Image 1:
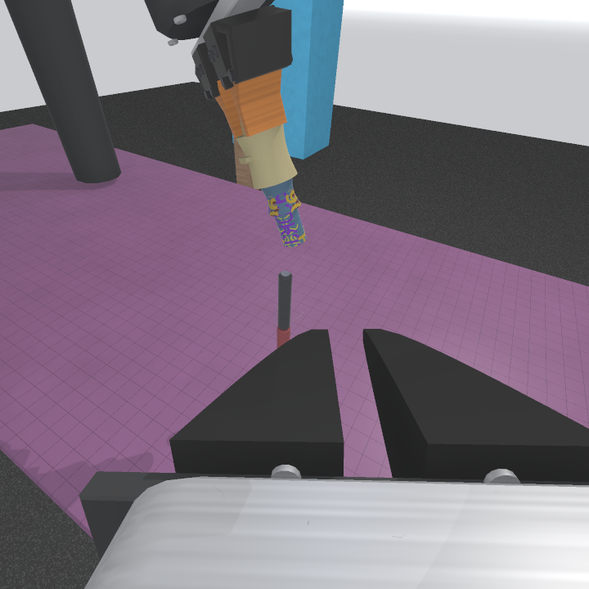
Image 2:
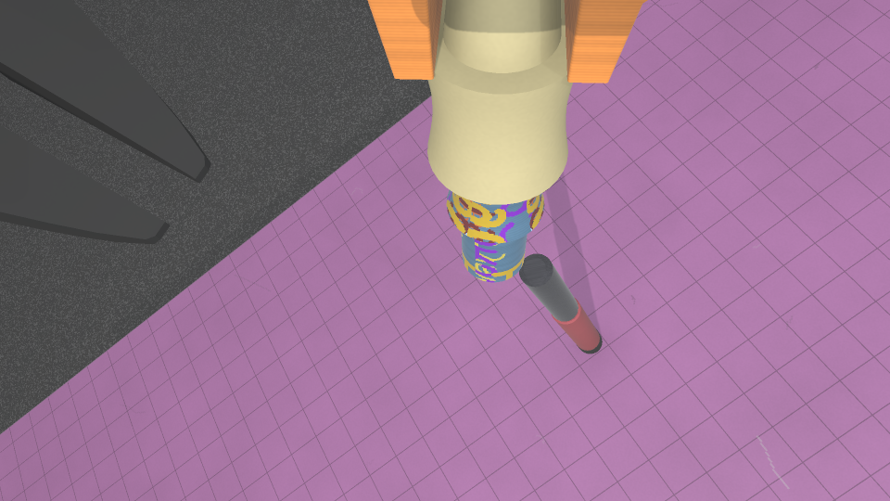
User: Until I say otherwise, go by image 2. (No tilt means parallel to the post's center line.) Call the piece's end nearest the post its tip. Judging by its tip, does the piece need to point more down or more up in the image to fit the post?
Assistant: up
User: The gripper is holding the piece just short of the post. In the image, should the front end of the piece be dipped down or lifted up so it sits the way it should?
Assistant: up
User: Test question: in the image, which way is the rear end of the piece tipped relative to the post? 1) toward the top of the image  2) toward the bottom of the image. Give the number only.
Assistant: 1
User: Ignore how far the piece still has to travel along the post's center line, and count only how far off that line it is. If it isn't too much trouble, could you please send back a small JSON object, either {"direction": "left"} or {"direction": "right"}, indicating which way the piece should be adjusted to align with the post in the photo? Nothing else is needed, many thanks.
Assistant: {"direction": "right"}
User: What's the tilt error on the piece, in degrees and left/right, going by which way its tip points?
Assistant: 16° left
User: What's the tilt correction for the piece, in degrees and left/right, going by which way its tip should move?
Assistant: 16° right
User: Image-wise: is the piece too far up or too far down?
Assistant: Too far down
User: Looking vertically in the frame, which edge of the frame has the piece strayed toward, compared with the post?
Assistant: The bottom edge
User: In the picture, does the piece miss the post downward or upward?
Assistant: It misses downward in the picture.
